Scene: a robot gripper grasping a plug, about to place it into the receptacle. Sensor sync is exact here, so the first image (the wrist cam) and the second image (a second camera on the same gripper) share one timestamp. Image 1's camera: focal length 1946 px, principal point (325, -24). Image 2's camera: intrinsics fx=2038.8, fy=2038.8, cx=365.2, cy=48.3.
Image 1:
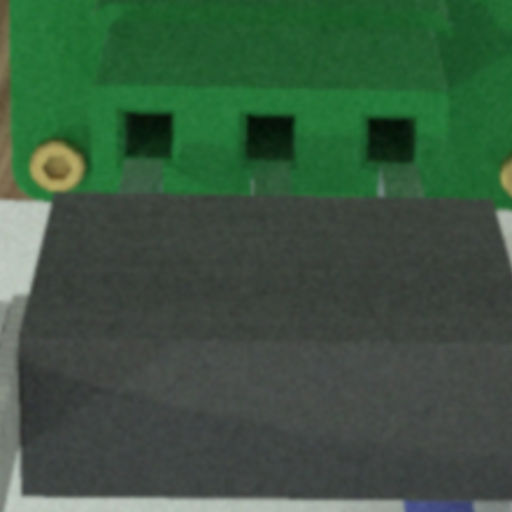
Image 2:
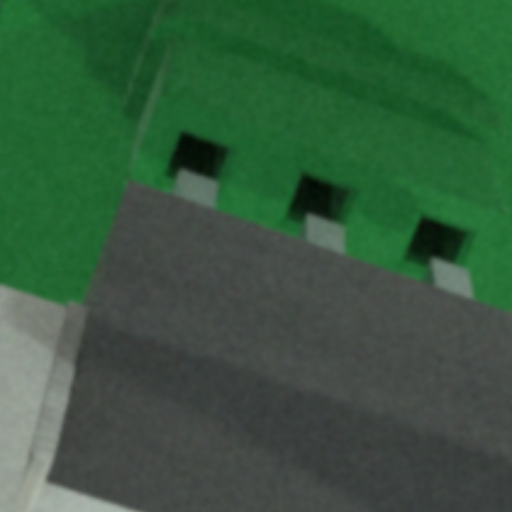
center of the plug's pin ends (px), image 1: (271, 179)
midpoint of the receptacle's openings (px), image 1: (270, 140)
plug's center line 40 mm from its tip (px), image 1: (274, 392)
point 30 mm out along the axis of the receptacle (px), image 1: (270, 275)
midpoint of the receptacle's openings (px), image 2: (317, 207)
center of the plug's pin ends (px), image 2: (318, 237)
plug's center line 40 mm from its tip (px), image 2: (318, 453)
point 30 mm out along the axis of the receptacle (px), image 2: (318, 347)
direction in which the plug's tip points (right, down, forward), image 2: [-0.02, -0.30, 0.96]
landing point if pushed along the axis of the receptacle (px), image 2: (318, 202)
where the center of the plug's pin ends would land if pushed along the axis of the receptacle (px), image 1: (270, 145)
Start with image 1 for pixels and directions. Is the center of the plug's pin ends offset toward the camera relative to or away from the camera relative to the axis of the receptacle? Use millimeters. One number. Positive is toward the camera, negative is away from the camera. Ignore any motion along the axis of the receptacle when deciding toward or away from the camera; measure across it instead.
-1
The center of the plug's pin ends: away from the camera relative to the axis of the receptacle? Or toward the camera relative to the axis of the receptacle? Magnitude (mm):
away, 1 mm
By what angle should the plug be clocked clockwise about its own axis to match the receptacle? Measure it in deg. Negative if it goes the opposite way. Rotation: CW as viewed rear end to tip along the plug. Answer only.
0.0
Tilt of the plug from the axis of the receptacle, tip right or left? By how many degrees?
left, 0.4°
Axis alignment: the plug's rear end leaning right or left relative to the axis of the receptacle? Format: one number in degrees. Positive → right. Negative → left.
0.4
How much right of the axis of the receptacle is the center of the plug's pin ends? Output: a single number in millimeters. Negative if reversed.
0
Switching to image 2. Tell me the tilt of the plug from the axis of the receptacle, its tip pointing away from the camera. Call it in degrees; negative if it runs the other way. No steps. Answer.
0.1
